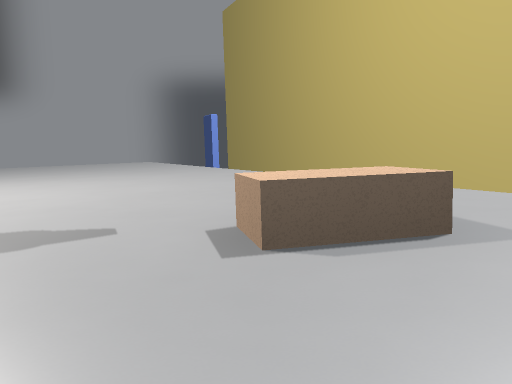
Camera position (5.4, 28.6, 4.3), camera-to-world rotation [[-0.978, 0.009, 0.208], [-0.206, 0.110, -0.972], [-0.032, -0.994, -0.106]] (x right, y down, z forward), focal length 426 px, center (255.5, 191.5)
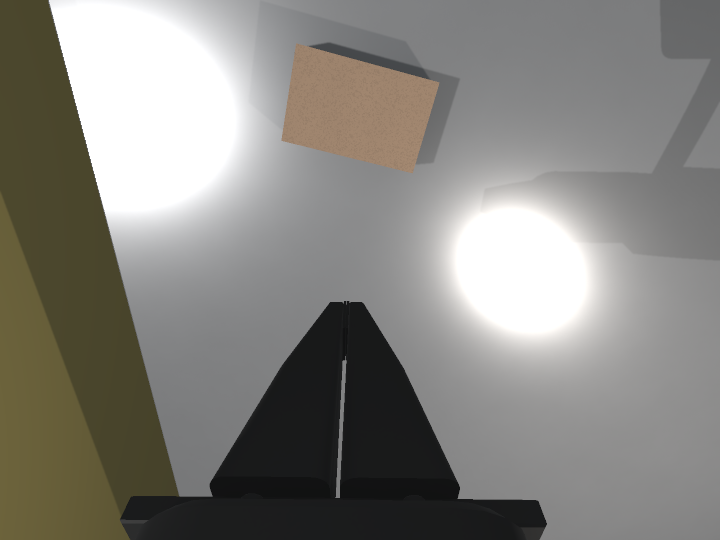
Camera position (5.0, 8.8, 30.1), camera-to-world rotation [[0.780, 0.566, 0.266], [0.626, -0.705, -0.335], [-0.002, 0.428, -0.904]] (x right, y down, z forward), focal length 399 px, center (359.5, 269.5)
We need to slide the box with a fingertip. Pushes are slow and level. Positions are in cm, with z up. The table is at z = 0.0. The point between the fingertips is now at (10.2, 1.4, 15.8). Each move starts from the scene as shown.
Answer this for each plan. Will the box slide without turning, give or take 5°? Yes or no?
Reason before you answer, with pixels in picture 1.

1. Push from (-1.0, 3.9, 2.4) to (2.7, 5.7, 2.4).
Center of mass: (335, 201)
Path: (469, 174) to (401, 177)
The line of the push goes through the center of mass.
That leaves almost no lever to turn it.
Answer: Yes

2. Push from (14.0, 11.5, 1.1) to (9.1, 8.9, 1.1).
Center of mass: (335, 201)
Path: (148, 222) to (267, 213)
Looking along the push, its line passes 0.1 cm left of the center of mass.
That leaves almost no lever to turn it.
Answer: Yes

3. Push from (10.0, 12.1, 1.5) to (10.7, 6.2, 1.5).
Center of mass: (335, 201)
Path: (232, 216) to (248, 198)
Looking along the push, its line passes 4.5 cm left of the center of mass.
Pushing on the left turns it clockwise.
Answer: No

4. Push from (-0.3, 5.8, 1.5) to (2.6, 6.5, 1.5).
Center of mass: (335, 201)
Path: (464, 195) to (405, 196)
The line of the push goes through the center of mass.
That leaves almost no lever to turn it.
Answer: Yes
